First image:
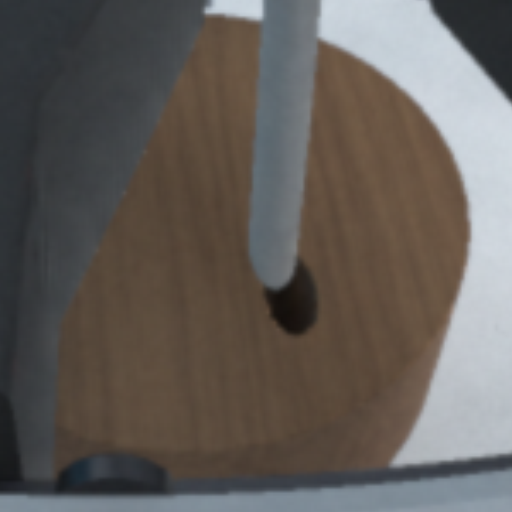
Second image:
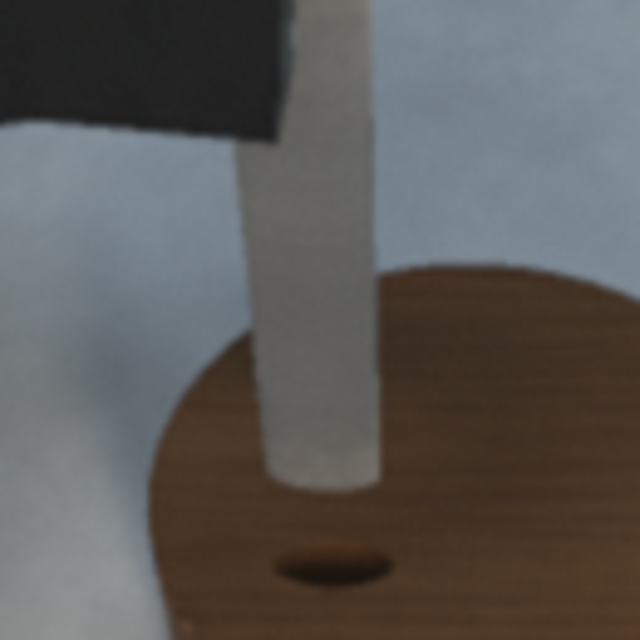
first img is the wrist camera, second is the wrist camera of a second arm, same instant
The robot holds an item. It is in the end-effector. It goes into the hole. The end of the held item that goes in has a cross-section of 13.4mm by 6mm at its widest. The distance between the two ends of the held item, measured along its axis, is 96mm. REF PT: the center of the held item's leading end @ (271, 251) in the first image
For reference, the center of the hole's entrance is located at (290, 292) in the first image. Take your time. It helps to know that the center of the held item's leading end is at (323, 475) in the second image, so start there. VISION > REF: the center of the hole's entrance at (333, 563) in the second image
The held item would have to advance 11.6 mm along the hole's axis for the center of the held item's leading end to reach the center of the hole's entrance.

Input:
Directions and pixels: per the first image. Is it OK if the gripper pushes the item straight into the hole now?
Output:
No. Roll the item 4° anticlockwise, as seen from its tail end. Shift the item 3.1 mm to the right and 1.5 mm away from the viewer. Then guide it straight in.
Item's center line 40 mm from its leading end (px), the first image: (289, 36)
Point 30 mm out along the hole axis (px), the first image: (307, 156)
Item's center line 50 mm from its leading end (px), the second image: (299, 79)
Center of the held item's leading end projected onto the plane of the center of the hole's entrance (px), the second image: (328, 542)
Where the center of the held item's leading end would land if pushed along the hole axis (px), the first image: (266, 298)
